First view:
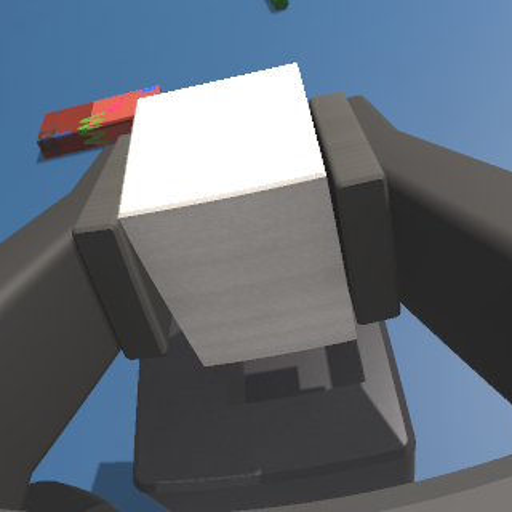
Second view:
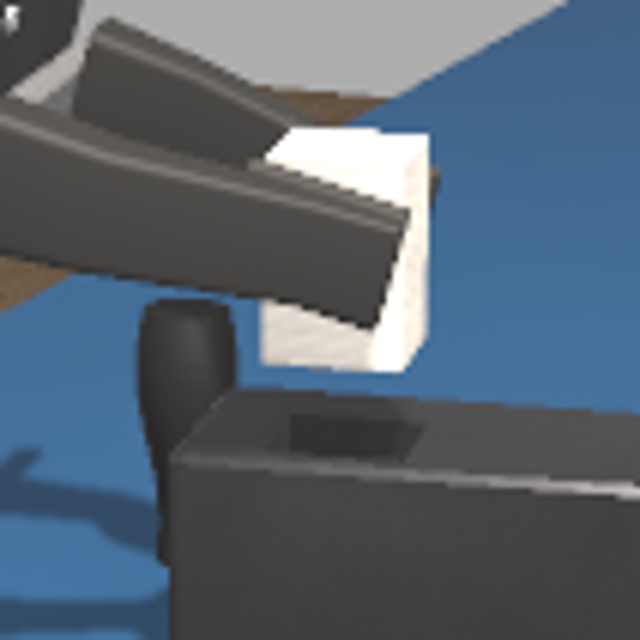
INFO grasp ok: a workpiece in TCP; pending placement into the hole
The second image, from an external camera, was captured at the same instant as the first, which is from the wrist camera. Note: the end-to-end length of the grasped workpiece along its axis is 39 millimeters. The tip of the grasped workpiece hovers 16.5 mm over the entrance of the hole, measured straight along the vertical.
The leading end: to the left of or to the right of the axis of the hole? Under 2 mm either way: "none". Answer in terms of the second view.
none

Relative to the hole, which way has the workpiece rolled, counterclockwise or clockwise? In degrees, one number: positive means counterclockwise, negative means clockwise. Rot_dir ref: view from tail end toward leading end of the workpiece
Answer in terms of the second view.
0

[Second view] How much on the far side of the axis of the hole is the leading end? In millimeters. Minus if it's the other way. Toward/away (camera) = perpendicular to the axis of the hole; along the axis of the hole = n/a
0

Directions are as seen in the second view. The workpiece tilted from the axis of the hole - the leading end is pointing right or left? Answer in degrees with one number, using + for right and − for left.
0

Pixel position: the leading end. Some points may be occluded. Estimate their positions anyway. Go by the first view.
(273, 295)

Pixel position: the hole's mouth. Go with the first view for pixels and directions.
(288, 338)

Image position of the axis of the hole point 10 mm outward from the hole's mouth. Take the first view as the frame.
(279, 313)

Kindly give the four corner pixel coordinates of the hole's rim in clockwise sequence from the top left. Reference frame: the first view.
(222, 298), (342, 274), (365, 381), (226, 406)

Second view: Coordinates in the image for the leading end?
(345, 352)

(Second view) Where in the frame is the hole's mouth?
(346, 437)

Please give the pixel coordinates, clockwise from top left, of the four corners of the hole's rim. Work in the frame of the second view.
(290, 413), (427, 423), (403, 462), (261, 452)

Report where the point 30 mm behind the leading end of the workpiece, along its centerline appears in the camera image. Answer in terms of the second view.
(348, 194)

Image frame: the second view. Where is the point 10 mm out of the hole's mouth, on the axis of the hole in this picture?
(347, 386)

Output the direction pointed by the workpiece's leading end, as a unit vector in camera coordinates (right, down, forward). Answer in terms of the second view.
[-0.05, 0.96, 0.28]

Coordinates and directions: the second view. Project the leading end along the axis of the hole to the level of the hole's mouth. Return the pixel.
(344, 437)

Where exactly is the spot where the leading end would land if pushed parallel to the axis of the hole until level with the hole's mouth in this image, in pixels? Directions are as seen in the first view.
(289, 339)
